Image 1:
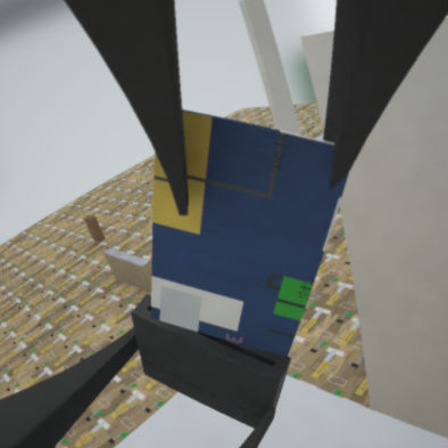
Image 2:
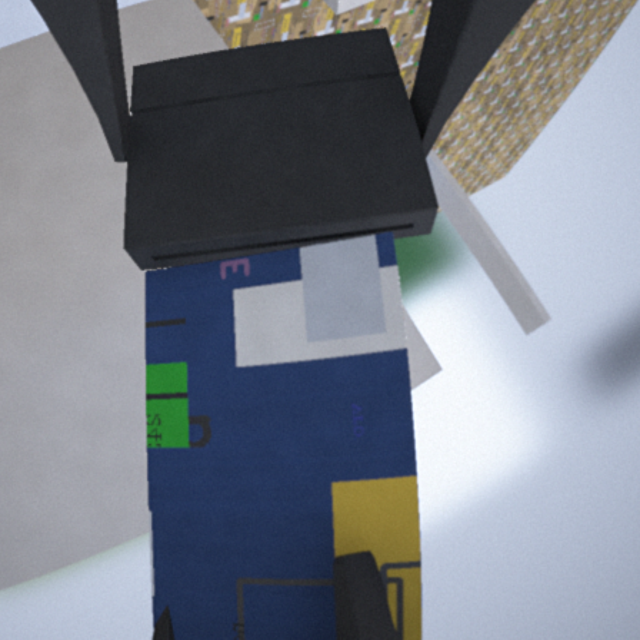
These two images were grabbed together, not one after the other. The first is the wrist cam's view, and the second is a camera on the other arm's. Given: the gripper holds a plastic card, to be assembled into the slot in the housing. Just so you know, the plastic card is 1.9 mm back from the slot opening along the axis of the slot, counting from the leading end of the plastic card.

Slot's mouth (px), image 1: (208, 335)
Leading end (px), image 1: (218, 337)
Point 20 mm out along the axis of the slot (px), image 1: (208, 303)
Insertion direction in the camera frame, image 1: [-0.01, 0.71, 0.70]
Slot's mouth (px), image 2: (282, 242)
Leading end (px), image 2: (261, 253)
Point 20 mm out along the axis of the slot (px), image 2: (291, 336)
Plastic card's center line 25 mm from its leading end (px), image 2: (268, 376)
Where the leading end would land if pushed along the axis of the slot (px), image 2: (261, 245)
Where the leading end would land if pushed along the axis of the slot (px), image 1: (218, 339)
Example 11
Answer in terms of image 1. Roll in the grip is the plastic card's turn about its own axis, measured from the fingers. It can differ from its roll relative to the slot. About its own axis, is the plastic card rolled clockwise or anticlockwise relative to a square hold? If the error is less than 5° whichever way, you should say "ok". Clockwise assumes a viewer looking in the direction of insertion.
Clockwise
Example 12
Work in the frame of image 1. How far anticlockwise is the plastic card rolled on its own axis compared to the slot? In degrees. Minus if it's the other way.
12
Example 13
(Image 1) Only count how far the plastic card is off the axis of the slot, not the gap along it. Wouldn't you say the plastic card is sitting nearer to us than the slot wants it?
Yes
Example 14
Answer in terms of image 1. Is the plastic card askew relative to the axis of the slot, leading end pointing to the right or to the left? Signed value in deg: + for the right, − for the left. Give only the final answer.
-5
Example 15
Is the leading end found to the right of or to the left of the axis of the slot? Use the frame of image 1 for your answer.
Right
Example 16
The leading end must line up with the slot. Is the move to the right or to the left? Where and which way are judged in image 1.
Left
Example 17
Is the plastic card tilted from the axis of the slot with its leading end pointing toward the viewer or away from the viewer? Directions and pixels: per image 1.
Toward
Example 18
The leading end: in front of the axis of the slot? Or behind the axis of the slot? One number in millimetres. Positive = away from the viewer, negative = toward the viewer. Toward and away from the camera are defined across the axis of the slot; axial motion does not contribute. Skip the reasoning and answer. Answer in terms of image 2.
0.2
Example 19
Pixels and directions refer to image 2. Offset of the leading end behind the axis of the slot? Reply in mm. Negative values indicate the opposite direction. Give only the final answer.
0.2
